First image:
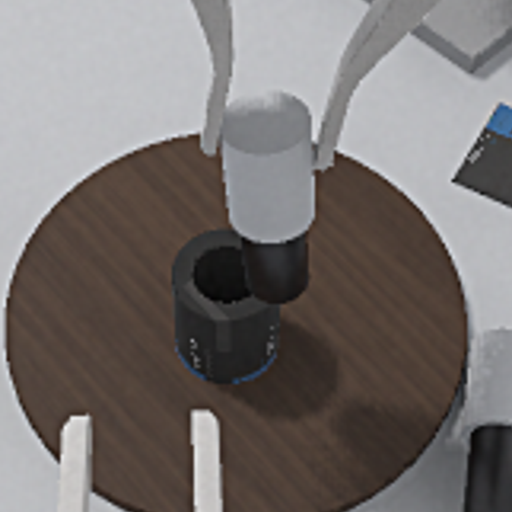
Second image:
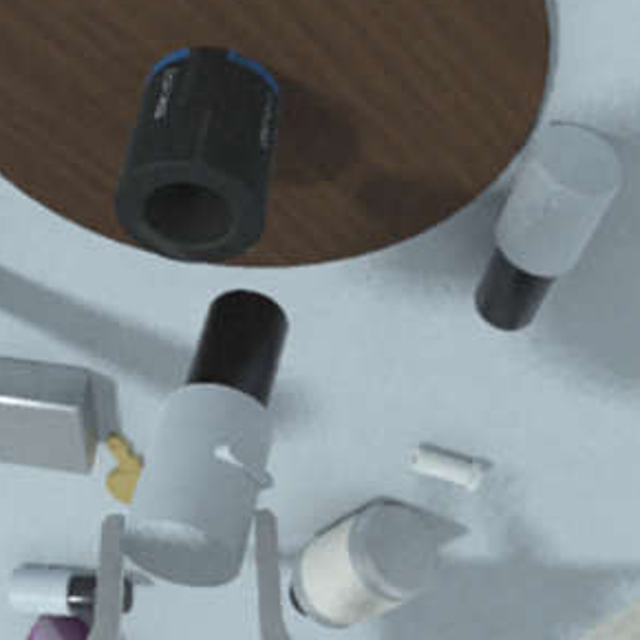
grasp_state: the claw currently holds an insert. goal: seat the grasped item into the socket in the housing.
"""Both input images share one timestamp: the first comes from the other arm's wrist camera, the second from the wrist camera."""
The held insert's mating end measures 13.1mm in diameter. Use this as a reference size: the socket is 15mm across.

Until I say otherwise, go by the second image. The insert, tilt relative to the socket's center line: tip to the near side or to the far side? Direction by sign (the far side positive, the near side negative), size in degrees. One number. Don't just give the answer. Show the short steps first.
If it were straight, the insert would be seen about 54° from end-on
It's seen about 48° from end-on
Its rear end leans 54 - 48 = 6° to the near side, so its tip points to the far side
=> 6

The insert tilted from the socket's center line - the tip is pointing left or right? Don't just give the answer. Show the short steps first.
Tip at (249, 317)
30 mm back along its center line: (204, 469)
If it were straight, that would be at (224, 484)
The difference has a component of 22.1 px left
At about 7.02 px/mm, that's 22.1 / 7.02 = 3.1 mm
Its rear end leans asin(3.1 / 30) = 6° that way, so its tip points right
=> right

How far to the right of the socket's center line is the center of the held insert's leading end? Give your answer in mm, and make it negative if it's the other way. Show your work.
Tip at (249, 317), socket at (188, 216)
Gap along the axis ≈ 12.1 mm
Pushed straight in, it lands at (257, 259)
Its miss has a component of 75.7 px right
Scale that way ≈ 6.16 px/mm
Offset = 75.7 / 6.16 = 12.3 mm
=> 12.3

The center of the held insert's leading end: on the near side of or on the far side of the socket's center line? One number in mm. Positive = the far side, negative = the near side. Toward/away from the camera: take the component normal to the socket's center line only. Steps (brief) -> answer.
The second image: tip at (249, 317), socket at (188, 216)
The first image: tip at (277, 280), socket at (226, 273)
Let g be the gap along the axis, d the offset away from the second image's camera, and s the offset to the right in the second image
s ≈ 12.3 mm
In the second image it looks 13.6 mm out along the axis: 0.76 g + 0.65 d - 0.03 s = 13.6
In the first image it looks -1.5 mm out along the axis: 0.55 g - 0.82 d - 0.17 s = -1.5
Solving: g = 12.1 mm, d = 7.4 mm
=> 7.4

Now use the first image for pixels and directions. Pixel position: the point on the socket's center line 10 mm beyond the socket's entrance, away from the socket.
(226, 247)

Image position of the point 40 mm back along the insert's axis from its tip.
(266, 139)

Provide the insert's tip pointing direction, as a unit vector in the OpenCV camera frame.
[0.10, 0.66, 0.75]

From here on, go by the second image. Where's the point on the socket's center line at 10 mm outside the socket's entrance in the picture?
(178, 265)

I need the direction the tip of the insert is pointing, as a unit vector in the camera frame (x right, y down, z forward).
[0.21, -0.75, 0.62]

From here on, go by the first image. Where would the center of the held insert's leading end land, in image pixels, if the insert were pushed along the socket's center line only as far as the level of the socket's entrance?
(275, 311)
